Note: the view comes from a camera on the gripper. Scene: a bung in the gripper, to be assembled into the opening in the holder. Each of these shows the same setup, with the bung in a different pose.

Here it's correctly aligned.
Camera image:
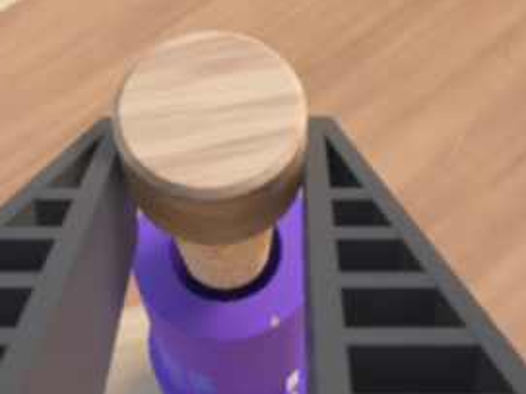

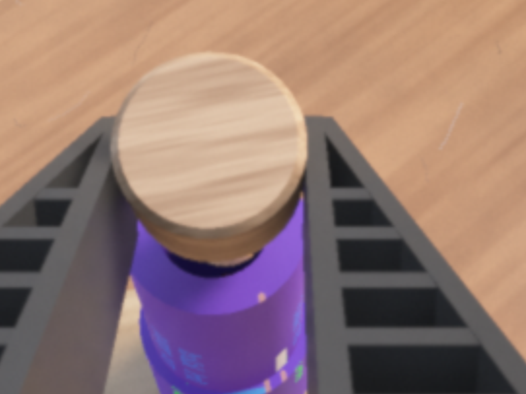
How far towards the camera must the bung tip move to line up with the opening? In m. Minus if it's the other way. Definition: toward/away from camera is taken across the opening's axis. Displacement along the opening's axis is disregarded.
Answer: -0.0005
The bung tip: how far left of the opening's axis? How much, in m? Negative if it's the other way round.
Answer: -0.0017

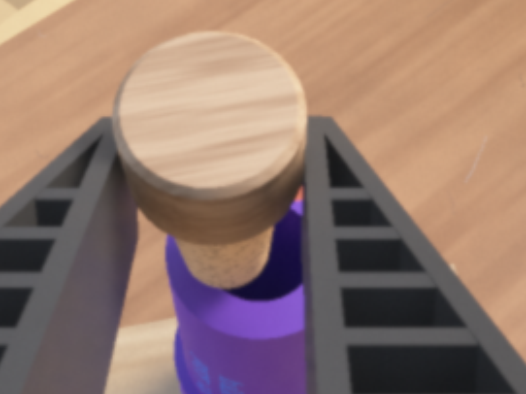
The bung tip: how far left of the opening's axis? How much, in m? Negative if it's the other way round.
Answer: 0.0050

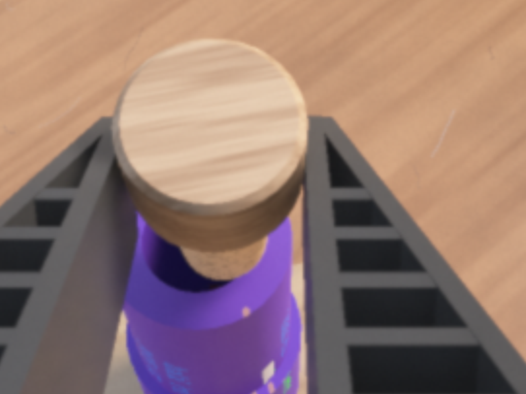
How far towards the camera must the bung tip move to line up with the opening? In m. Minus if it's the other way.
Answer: -0.0008
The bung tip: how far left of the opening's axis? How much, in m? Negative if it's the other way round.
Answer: -0.0038

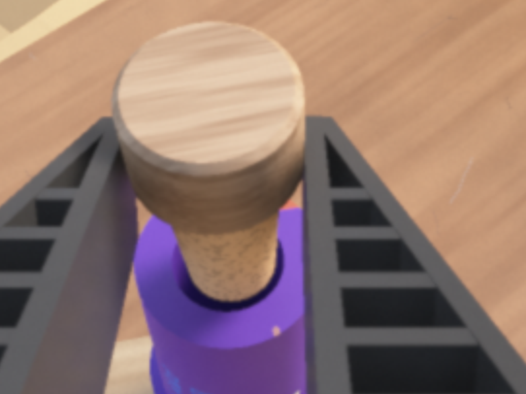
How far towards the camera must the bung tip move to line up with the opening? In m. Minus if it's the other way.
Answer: -0.0016
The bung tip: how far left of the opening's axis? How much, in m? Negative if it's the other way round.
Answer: -0.0005

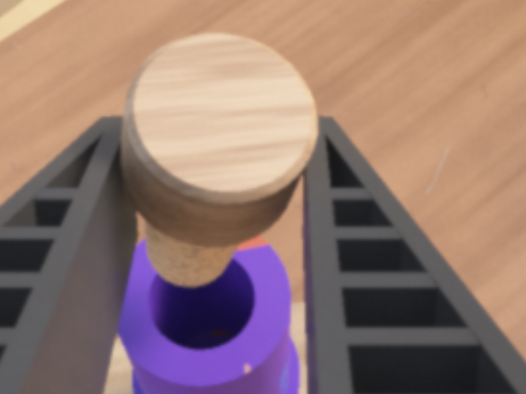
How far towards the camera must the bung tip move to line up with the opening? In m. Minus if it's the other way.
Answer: 0.0036
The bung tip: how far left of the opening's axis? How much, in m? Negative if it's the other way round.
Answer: 0.0004

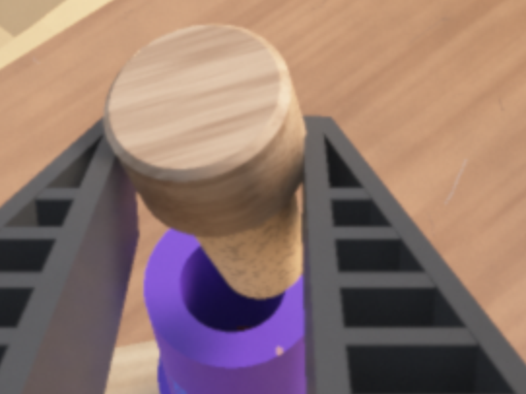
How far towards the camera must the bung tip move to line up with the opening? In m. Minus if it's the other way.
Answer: -0.0021
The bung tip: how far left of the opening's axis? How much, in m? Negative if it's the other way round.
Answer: -0.0049

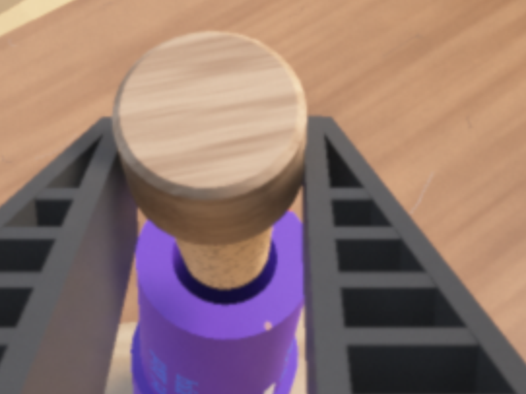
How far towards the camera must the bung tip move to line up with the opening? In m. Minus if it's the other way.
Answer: -0.0045
